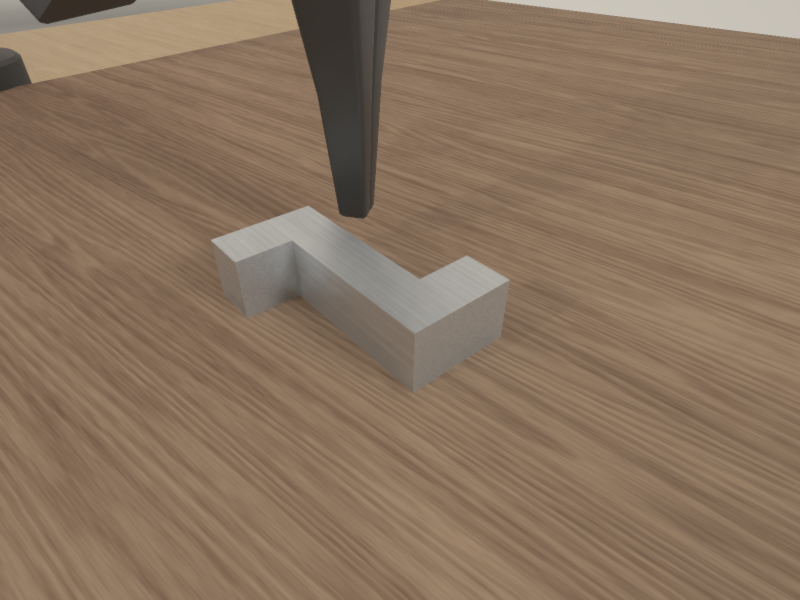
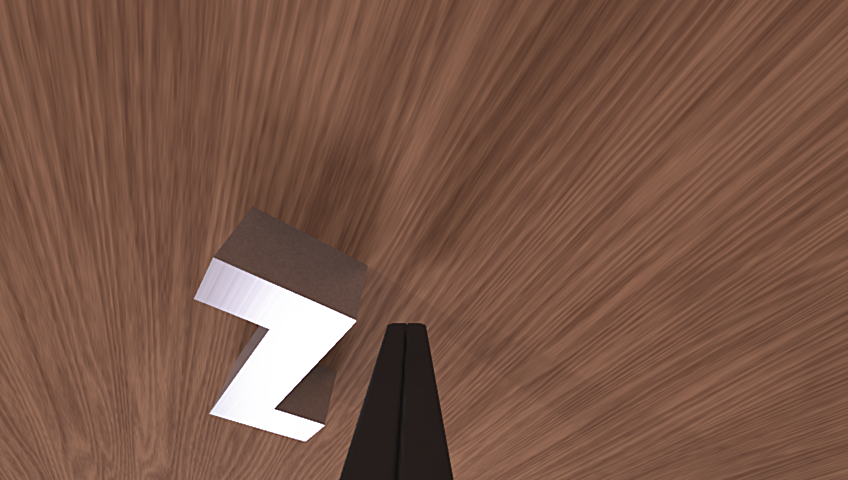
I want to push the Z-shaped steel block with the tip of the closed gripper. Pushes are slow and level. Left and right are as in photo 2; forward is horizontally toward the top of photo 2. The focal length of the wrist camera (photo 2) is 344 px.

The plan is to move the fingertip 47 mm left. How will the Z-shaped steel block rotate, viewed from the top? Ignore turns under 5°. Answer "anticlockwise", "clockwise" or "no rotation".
anticlockwise

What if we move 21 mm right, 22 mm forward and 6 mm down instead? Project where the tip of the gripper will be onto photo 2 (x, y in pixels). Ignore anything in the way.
[470, 274]

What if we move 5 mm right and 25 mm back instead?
[421, 371]

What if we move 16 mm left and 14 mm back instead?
[366, 355]

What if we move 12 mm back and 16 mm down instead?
[410, 318]

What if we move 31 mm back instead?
[409, 378]

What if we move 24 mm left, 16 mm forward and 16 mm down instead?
[342, 266]
